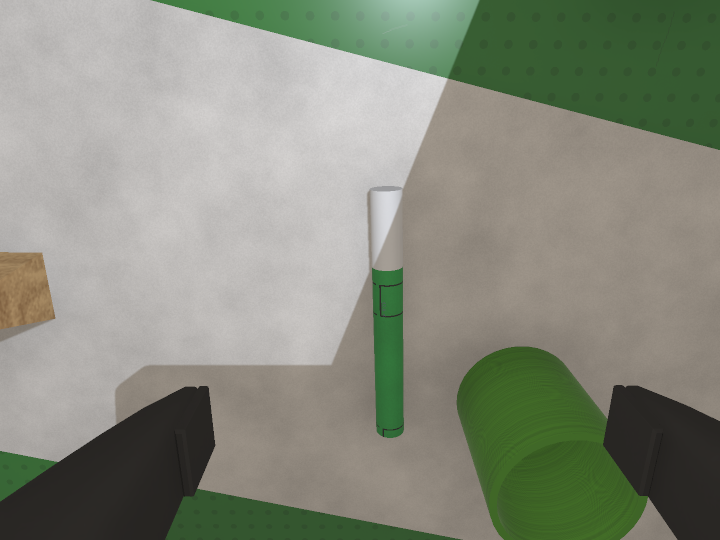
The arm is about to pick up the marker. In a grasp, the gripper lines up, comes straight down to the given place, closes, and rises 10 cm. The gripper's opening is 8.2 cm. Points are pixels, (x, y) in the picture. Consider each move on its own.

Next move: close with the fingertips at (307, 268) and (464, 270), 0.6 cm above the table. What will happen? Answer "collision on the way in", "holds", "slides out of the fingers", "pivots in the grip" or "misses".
holds

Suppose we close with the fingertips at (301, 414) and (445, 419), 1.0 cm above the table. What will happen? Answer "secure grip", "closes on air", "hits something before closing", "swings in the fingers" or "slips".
hits something before closing

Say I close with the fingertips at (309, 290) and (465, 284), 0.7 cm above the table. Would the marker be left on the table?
No.

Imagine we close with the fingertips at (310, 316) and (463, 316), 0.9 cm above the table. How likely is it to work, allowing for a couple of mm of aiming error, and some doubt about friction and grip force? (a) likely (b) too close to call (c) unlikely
b

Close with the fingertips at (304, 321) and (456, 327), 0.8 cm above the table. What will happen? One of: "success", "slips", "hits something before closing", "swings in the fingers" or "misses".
success

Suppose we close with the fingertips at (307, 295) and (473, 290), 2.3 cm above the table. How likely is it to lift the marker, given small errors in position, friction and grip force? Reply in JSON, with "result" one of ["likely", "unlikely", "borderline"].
{"result": "unlikely"}

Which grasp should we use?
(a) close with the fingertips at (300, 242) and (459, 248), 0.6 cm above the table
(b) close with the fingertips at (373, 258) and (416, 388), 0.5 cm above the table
(a)
